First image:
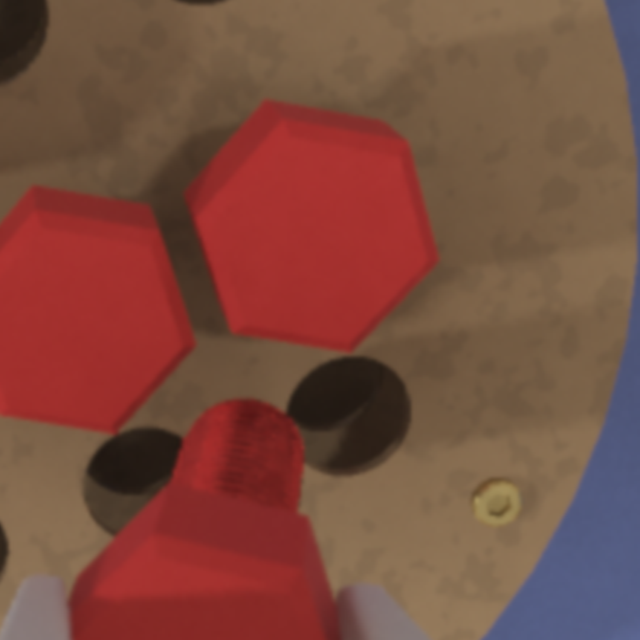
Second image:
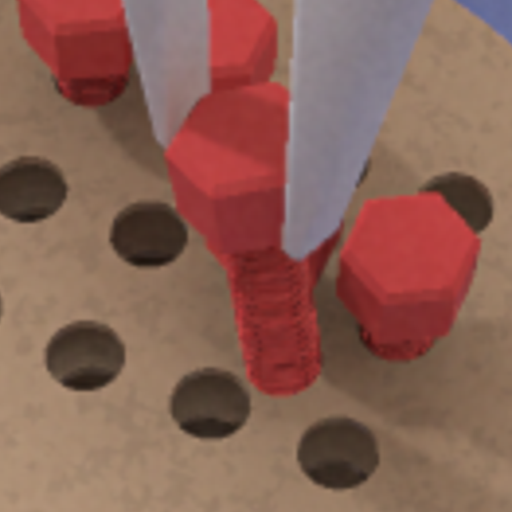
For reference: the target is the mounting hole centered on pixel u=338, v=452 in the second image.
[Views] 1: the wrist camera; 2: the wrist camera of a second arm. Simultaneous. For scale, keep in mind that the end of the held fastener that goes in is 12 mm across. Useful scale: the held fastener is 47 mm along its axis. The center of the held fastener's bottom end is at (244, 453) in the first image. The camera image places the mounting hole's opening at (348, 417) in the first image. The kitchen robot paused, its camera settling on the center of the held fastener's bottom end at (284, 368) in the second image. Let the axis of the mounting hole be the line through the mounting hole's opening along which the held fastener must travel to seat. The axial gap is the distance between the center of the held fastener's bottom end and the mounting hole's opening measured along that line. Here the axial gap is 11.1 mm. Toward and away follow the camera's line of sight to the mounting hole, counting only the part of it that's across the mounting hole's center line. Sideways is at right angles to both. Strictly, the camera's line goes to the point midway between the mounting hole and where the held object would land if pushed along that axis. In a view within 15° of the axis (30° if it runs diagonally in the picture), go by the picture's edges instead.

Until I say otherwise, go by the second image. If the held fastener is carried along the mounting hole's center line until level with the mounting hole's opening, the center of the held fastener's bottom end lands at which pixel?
(282, 405)

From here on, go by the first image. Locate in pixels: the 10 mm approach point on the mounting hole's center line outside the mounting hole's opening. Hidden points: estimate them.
(367, 450)

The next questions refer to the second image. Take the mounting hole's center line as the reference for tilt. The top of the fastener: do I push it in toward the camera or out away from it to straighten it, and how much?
In toward the camera, 8 degrees

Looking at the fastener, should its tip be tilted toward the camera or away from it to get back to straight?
away

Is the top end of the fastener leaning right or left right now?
Left

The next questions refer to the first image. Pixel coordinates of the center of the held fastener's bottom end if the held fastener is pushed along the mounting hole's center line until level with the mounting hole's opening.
(229, 416)

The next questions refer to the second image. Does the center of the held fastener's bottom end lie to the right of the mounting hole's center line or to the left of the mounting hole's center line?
Left

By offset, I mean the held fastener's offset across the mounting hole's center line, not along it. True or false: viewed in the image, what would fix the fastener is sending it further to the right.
True

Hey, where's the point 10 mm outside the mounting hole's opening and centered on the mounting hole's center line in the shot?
(342, 420)

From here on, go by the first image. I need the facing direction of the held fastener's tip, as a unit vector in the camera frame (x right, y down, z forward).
[0.20, -0.41, 0.89]

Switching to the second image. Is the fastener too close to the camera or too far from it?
Too far

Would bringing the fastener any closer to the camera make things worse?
No

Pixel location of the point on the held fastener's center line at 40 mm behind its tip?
(251, 174)

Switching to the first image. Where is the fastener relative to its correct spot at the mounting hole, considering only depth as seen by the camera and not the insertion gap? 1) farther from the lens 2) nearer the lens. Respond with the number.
2

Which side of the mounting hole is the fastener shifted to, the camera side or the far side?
The camera side, 5.8 mm.
